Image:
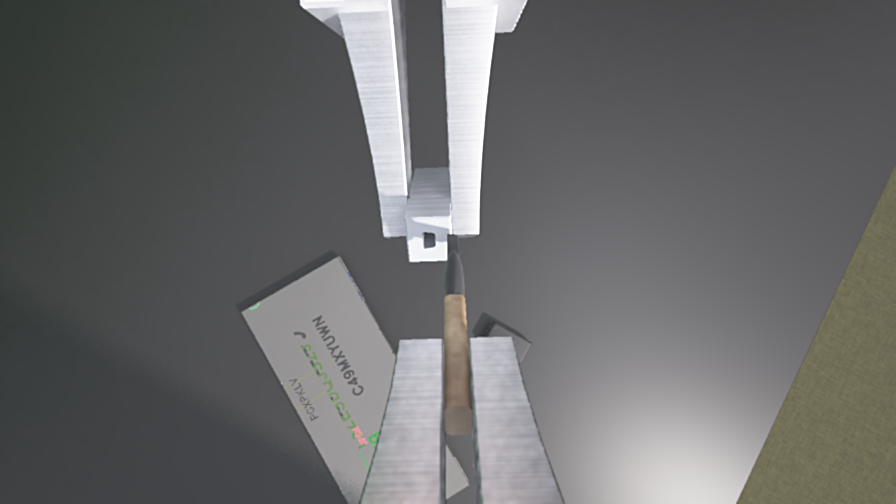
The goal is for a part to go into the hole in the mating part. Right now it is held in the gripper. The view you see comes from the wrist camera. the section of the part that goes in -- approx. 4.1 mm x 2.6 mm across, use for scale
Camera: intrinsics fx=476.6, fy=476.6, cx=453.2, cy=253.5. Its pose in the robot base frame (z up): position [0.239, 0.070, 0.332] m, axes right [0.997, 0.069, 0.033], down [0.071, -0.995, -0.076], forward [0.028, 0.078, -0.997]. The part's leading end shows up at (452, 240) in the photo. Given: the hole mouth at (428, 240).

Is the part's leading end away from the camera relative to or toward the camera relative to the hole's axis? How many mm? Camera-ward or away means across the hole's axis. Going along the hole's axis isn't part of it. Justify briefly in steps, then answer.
Leading end at (452, 240), hole at (428, 240)
Gap along the axis ≈ 2.0 mm
Pushed straight in, it lands at (452, 236)
Its miss has a component of 5.6 px toward the camera
Scale that way ≈ 3.69 px/mm
Offset = 5.6 / 3.69 = 1.5 mm
Answer: 1.5 mm toward
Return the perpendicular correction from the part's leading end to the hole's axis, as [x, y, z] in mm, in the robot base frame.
[-5.5, -1.2, -0.9]
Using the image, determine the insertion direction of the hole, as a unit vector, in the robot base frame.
[0.00, 0.59, -0.80]
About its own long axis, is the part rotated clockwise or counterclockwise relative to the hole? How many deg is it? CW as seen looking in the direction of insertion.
1 degree clockwise
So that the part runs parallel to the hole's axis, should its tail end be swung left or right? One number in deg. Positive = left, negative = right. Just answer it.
2
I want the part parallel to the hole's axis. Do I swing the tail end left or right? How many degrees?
2 degrees left
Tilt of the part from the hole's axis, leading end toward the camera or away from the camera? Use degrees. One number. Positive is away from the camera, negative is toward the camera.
1
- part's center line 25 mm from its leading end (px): (454, 307)
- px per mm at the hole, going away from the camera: 3.7
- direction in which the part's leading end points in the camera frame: [-0.02, -0.51, 0.86]
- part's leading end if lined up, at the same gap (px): (428, 244)
